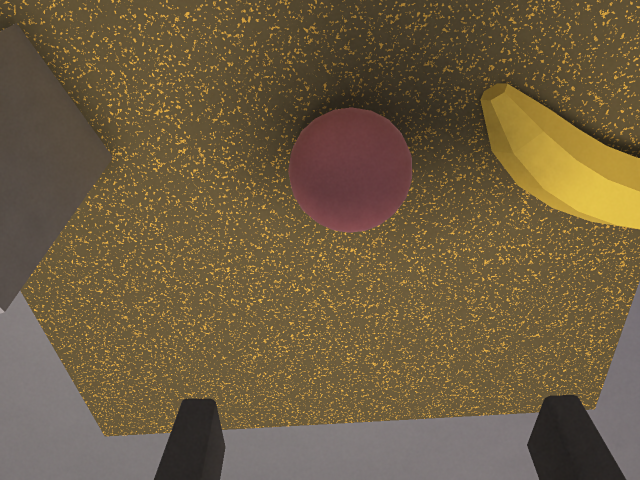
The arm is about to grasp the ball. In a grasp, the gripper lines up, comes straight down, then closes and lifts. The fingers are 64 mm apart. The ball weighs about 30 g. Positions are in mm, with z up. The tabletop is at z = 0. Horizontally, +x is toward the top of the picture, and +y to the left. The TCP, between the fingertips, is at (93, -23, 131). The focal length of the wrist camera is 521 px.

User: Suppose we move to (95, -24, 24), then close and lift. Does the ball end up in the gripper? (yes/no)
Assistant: yes

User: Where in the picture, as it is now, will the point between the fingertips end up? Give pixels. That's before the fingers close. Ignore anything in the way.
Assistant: (355, 167)

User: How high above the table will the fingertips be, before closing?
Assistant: 24 mm

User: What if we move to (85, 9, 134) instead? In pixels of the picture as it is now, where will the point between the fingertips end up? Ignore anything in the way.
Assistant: (222, 459)

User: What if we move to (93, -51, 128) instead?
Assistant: (509, 412)

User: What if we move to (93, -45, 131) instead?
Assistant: (483, 424)

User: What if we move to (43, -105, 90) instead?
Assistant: (608, 407)

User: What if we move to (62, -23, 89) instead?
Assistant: (358, 365)

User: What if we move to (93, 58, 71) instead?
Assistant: (85, 248)

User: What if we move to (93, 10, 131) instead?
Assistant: (212, 424)
